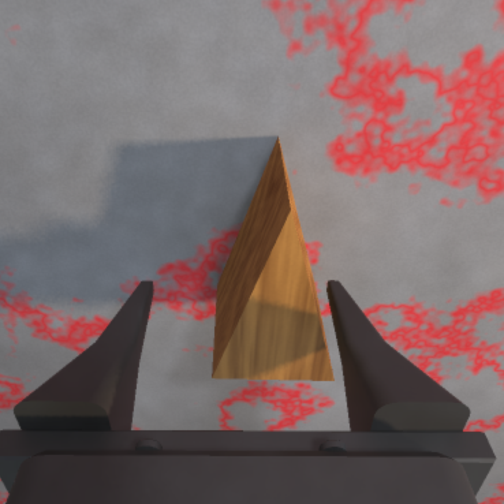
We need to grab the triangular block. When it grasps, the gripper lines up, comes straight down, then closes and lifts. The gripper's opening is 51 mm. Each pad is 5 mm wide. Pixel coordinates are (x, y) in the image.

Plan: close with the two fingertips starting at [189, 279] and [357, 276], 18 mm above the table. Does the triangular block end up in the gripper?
Yes.
